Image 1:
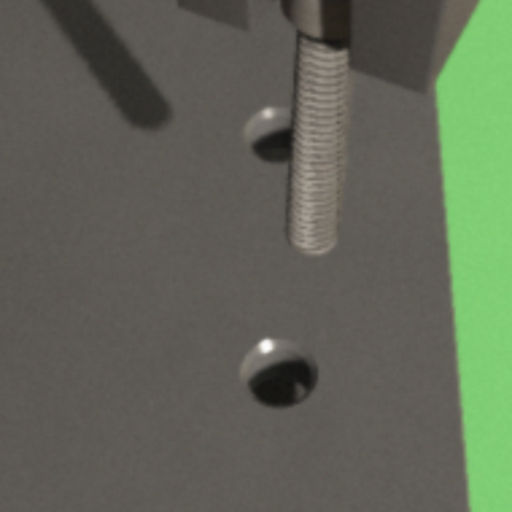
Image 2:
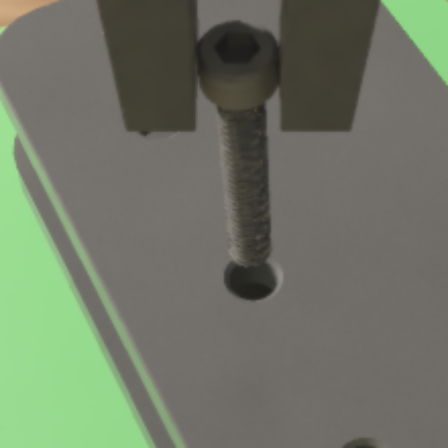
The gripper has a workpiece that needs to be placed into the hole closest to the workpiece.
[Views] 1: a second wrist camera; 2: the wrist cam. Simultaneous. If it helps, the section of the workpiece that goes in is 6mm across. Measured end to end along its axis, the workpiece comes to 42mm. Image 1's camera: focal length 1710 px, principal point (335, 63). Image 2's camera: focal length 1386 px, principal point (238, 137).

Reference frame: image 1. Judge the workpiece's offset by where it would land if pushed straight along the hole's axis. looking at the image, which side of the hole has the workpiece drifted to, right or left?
right
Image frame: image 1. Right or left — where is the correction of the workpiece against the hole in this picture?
Left
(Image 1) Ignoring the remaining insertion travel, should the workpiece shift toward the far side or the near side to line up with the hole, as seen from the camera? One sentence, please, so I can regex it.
It should shift toward the near side.
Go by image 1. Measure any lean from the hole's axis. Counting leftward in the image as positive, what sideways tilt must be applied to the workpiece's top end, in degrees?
2°
